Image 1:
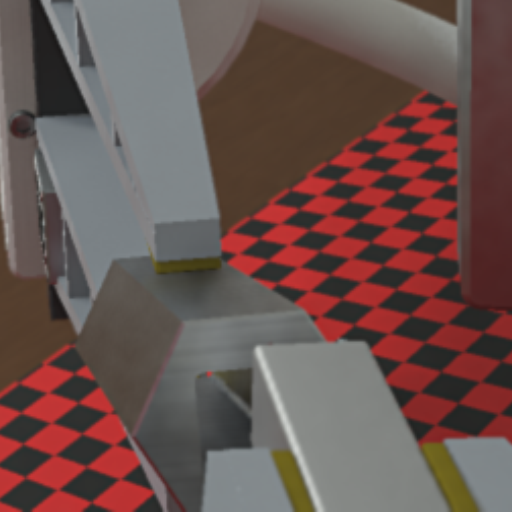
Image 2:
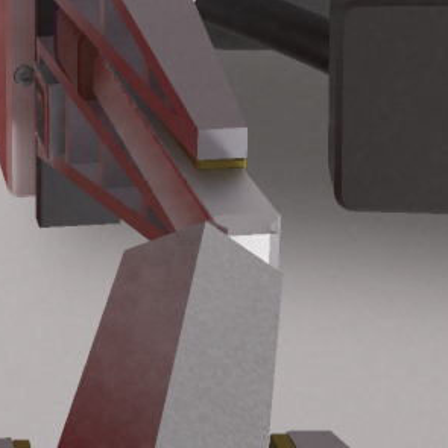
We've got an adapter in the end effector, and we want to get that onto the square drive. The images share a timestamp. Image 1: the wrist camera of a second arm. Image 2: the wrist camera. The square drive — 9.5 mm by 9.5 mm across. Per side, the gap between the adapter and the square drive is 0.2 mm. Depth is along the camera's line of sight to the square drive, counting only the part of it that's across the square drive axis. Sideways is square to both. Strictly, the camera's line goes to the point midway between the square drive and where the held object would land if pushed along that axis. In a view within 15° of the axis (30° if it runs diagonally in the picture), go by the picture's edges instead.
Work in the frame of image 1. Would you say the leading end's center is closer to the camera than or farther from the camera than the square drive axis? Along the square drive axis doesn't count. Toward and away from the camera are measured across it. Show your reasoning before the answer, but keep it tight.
Image 1: leading end at (254, 425), square drive at (304, 381)
Image 2: leading end at (199, 300), square drive at (247, 254)
Let g be the gap along the axis, d the offset away from image 1's camera, and s the offset to the right in image 1
s ≈ -5.3 mm
In image 1 it looks -1.9 mm out along the axis: 0.55 g - 0.83 d - 0.03 s = -1.9
In image 2 it looks -8.1 mm across the axis (right is positive): -0.6 d + 0.8 s = -8.1
Solving: g = 6.0 mm, d = 6.4 mm
Final answer: farther
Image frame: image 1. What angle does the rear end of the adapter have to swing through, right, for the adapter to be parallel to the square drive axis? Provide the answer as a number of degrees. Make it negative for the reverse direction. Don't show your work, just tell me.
+8
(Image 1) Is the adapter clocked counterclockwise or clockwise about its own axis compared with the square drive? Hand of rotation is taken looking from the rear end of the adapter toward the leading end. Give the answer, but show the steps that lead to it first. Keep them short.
Across its leading end, its midline runs from (138, 436) to (370, 414)
Matched to the square drive, that would run from (138, 431) to (370, 419)
So it's rolled about 2° clockwise
Final answer: clockwise
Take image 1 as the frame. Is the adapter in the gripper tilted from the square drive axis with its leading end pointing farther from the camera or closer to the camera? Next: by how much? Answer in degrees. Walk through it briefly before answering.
Leading end at (254, 425)
30 mm back along its center line: (196, 365)
If it were straight, that would be at (197, 264)
The difference has a component of 84.8 px farther from the camera
At about 8.47 px/mm, that's 84.8 / 8.47 = 10.0 mm
Its rear end leans asin(10.0 / 30) = 19° that way, so its leading end points closer to the camera
Final answer: closer, 19°
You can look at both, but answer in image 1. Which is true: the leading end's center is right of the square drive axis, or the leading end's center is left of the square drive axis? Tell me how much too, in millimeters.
left, 5.3 mm
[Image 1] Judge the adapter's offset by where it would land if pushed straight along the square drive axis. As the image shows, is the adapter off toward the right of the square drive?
No
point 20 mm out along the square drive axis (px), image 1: (256, 267)
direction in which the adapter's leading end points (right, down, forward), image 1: [0.04, -0.08, -1.00]
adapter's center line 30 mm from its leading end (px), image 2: (170, 442)
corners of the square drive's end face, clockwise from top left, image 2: (218, 228), (279, 225), (276, 280), (216, 284)
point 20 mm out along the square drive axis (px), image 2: (302, 334)
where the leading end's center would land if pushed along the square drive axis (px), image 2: (186, 278)
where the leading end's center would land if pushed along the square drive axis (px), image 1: (268, 464)
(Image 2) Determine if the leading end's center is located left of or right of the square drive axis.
left
